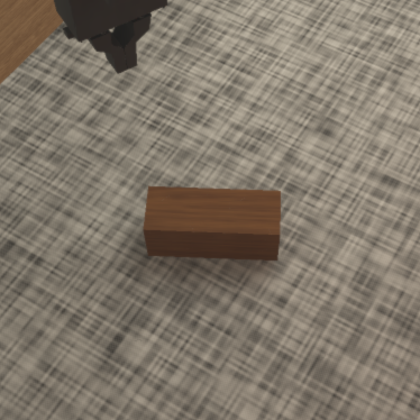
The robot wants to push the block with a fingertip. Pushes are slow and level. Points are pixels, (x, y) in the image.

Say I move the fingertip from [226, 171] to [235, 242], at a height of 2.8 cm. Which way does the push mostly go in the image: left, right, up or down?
down

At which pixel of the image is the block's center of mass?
[213, 223]

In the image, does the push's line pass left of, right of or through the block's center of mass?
Right of it

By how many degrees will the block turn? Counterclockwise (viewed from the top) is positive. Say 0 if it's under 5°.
-45
